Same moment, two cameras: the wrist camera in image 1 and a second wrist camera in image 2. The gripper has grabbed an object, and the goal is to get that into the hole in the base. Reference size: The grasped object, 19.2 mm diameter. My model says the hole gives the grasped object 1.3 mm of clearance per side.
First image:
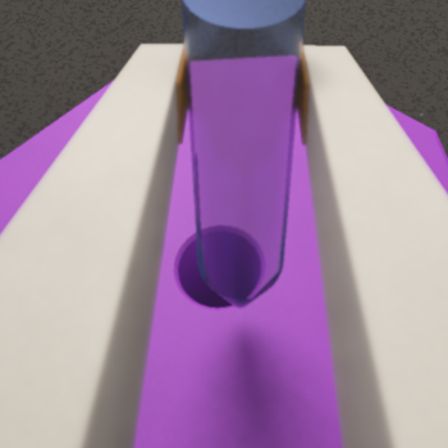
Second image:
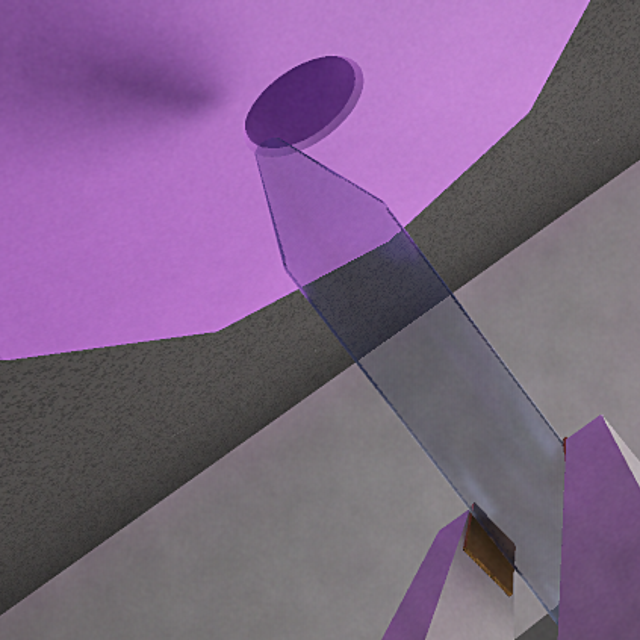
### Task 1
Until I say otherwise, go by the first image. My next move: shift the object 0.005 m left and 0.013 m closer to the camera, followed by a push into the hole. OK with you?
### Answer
Not yet. That move goes the wrong way. Shift the object 0.005 m left and 0.013 m farther from the camera. Then slide it straight in.
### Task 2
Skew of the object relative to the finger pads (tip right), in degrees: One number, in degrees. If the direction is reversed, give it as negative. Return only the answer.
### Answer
0.0
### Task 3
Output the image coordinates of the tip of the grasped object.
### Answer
(240, 298)
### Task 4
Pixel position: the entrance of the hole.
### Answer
(219, 265)
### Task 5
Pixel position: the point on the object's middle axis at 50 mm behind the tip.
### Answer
(242, 162)
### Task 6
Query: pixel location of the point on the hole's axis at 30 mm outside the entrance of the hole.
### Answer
(218, 194)
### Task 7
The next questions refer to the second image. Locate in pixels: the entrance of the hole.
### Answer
(305, 109)
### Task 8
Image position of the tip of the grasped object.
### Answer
(268, 148)
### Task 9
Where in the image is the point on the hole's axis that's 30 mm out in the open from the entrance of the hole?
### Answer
(411, 250)
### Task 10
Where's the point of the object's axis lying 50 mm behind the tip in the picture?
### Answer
(460, 401)
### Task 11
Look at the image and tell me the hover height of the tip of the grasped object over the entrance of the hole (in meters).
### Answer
0.007 m
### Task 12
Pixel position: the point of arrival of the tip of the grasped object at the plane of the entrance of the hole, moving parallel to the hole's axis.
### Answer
(238, 109)
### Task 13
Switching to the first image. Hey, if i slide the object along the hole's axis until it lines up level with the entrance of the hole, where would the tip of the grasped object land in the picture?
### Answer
(240, 314)
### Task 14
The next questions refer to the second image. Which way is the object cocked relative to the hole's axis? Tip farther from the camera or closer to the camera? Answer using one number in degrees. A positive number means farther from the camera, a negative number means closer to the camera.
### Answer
0.0
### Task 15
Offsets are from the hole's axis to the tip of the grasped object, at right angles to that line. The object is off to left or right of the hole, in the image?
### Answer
Left
